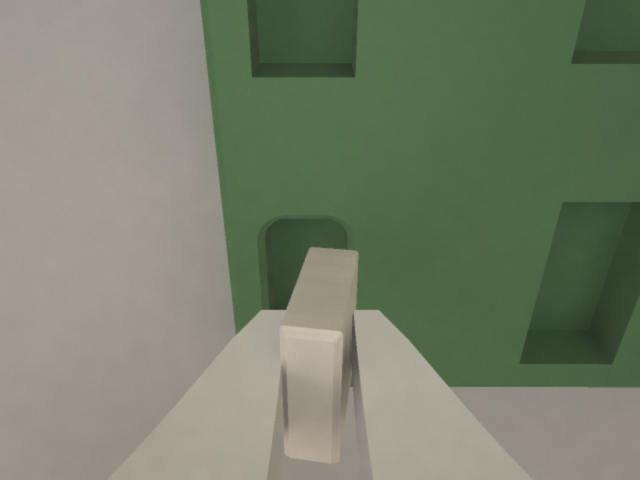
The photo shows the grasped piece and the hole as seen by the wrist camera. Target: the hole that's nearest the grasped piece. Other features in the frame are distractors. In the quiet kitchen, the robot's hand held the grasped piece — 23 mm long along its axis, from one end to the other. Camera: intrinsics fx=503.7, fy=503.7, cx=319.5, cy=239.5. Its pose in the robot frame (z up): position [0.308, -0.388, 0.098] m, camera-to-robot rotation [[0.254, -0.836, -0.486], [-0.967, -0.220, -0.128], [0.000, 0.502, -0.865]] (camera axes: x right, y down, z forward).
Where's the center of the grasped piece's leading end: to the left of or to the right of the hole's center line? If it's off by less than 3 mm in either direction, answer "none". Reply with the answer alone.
right

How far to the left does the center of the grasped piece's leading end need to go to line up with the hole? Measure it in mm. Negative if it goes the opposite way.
4.8

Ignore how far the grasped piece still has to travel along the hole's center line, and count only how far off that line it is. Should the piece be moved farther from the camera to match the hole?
Yes

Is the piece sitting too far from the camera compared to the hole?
No

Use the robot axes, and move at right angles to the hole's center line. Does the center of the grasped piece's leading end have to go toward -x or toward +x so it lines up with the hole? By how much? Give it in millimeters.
7.2 mm -x

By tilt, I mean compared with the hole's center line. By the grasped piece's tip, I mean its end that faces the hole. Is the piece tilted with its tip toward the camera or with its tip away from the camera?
It's tilted 2.7° with its tip away from the camera.

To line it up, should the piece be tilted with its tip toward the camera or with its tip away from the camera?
Tilt it 2.7° with its tip toward the camera.

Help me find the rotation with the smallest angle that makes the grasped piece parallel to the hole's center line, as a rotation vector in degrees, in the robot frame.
[9, 0, 0]

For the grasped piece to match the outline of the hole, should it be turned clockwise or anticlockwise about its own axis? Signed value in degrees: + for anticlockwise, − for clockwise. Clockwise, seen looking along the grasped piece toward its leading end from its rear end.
-0.1

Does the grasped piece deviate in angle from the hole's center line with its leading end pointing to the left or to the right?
right

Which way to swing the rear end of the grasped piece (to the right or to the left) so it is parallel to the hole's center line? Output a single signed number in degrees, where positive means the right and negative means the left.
9.1

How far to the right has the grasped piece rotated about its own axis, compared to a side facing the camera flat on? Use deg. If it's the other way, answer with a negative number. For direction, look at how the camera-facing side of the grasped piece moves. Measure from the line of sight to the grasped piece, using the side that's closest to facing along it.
-10.0

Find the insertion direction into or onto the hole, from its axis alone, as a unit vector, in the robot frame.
[0.00, 0.00, -1.00]
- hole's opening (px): x=306, y=290
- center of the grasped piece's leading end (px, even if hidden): x=333, y=306
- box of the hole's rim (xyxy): [263, 221, 348, 349]
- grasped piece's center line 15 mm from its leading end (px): x=319, y=365
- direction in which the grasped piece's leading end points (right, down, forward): [0.16, -0.45, 0.88]
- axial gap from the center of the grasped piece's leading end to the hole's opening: 13.0 mm
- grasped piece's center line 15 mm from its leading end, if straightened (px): x=335, y=370
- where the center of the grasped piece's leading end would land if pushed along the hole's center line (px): x=331, y=264
